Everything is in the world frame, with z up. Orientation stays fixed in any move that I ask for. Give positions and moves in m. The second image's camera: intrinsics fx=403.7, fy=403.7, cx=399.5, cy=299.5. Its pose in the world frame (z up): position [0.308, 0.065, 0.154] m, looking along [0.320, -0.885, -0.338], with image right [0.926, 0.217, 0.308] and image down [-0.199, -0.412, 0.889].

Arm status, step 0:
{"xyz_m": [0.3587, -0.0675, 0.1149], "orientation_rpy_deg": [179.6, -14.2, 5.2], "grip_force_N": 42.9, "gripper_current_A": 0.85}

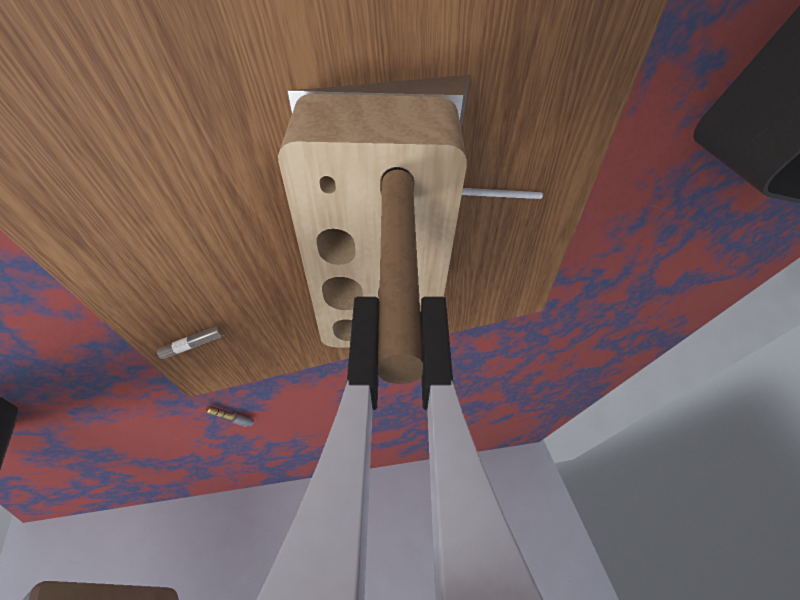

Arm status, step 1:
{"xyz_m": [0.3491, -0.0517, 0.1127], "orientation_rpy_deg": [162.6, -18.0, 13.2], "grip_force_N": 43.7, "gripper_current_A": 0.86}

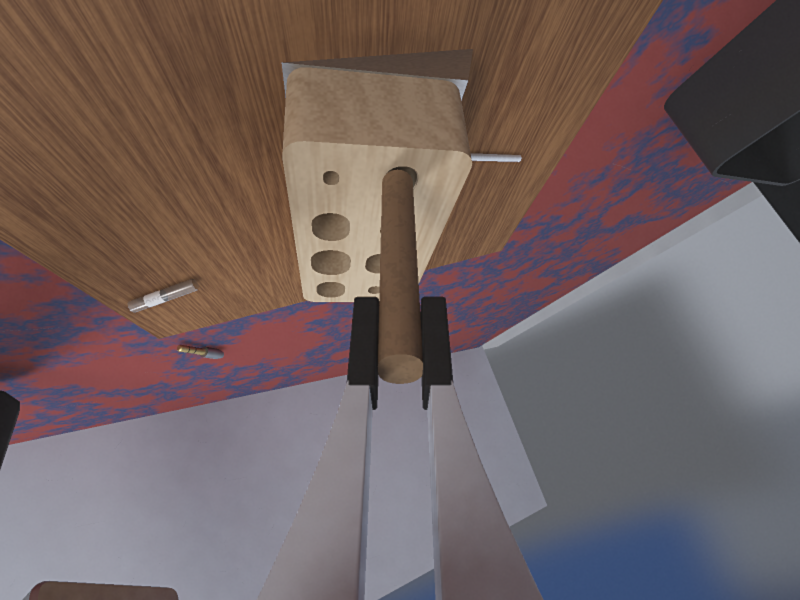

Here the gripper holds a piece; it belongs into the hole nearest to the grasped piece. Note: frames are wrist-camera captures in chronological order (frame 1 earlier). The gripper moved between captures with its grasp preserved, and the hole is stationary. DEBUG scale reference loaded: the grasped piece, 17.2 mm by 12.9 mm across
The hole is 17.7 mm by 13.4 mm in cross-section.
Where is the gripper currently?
[0.3491, -0.0517, 0.1127]
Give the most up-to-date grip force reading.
43.7 N
